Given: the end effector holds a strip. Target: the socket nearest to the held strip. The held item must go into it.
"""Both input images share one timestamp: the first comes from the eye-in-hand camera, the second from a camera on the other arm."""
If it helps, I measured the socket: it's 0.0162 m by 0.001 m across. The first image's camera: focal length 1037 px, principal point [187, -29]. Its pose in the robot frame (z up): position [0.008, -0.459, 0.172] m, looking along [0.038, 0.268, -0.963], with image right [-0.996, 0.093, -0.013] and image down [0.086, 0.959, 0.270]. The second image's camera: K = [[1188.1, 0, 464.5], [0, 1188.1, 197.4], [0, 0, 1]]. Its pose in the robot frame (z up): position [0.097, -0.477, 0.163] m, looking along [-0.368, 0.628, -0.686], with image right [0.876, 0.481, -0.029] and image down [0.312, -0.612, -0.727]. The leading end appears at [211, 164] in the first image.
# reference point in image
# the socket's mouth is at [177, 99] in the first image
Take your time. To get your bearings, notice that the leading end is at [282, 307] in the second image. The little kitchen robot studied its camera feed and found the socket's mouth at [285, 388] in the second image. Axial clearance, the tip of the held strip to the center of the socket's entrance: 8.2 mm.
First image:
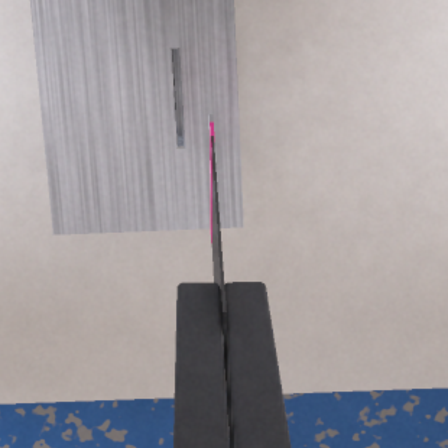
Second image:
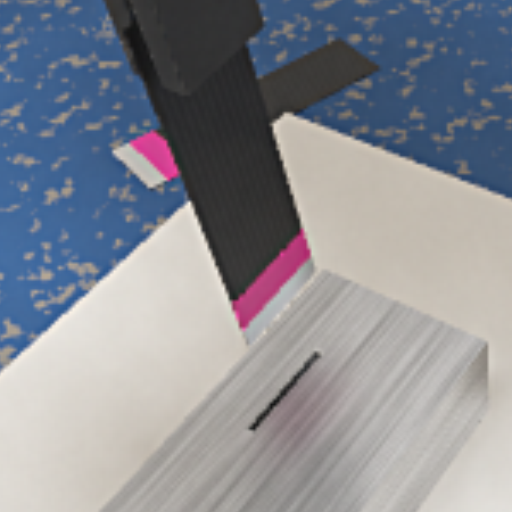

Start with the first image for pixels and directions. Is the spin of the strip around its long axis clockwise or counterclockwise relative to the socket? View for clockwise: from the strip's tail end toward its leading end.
Clockwise
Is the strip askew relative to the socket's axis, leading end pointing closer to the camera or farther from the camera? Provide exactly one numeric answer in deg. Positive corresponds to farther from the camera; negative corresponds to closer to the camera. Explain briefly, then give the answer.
If it were straight, the strip would be seen about 26° from end-on
It's seen about 20° from end-on
Its tail end leans 26 - 20 = 6° closer to the camera, so its leading end points farther from the camera
Answer: 6
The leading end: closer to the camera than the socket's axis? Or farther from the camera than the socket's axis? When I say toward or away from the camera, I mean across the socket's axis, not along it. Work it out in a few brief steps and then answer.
The first image: leading end at [211, 164], socket at [177, 99]
The second image: leading end at [282, 307], socket at [285, 388]
Let g be the gap along the axis, d the offset away from the first image's camera, and s the offset to the right in the first image
s ≈ 5.3 mm
In the first image it looks 9.4 mm out along the axis: 0.39 g + 0.92 d - 0.04 s = 9.4
In the second image it looks 11.8 mm out along the axis: 0.63 g + 0.49 d + 0.6 s = 11.8
Solving: g = 8.3 mm, d = 6.9 mm
Answer: Farther
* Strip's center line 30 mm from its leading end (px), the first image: [216, 252]
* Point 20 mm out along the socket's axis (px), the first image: [174, 156]
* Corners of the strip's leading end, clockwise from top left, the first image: [209, 114], [212, 114], [213, 213], [209, 213]
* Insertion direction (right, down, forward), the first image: [0.01, -0.27, 0.96]
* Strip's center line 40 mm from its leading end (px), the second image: [215, 114]
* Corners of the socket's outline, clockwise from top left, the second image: [315, 350], [320, 352], [254, 429], [248, 426]
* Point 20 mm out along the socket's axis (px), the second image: [266, 298]
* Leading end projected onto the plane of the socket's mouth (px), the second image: [289, 343]
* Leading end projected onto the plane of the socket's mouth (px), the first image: [210, 141]
